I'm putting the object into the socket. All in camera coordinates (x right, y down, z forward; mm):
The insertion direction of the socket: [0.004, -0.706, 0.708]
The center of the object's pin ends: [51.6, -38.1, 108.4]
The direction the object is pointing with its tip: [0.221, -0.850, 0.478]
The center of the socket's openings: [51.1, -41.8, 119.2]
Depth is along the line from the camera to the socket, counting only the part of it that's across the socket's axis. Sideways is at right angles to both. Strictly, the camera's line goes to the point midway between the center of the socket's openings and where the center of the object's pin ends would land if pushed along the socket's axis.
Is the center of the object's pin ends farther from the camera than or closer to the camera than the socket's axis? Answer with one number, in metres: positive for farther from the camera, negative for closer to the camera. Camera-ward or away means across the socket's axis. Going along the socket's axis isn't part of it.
-0.003

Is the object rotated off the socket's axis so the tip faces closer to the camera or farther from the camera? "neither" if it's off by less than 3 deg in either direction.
neither

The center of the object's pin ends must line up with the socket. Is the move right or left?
Left

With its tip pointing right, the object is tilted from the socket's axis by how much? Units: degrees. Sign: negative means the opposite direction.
20
